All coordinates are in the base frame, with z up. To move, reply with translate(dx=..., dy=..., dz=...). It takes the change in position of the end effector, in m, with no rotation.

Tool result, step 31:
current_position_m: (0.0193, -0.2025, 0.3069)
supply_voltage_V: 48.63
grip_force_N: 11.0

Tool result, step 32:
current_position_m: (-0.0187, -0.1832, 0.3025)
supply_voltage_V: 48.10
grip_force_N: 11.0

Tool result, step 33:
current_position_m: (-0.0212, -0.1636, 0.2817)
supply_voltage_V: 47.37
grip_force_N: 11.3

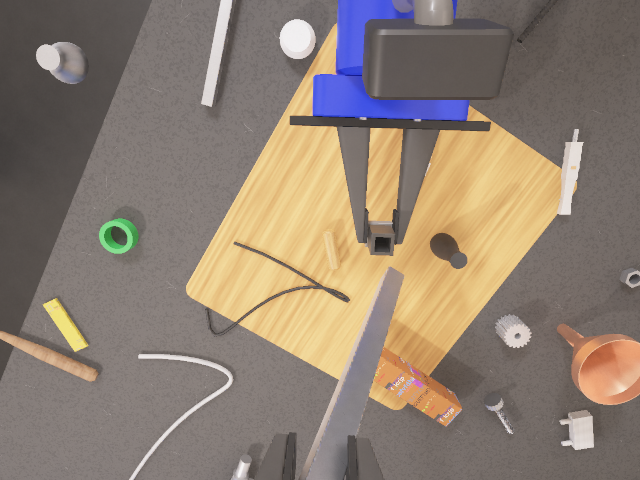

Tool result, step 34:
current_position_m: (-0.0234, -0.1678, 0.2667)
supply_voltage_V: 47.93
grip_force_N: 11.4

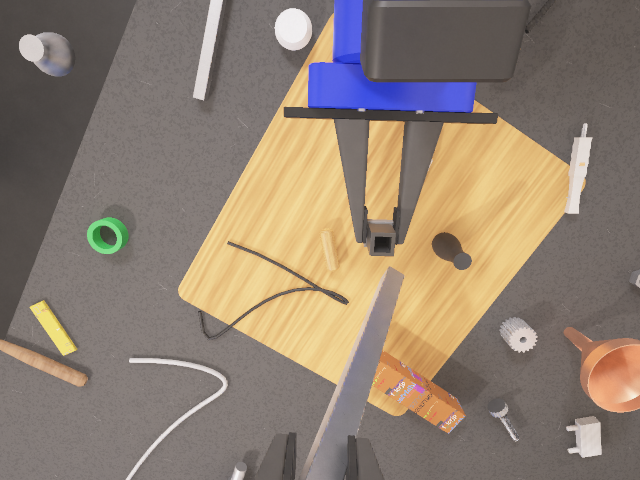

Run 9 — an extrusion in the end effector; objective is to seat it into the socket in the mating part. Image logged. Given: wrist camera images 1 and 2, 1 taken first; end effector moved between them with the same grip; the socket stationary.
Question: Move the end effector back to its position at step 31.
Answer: translate(dx=0.0427, dy=-0.0347, dz=0.0402)
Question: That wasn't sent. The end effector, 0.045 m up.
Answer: translate(dx=0.0000, dy=0.0000, dz=0.0450)
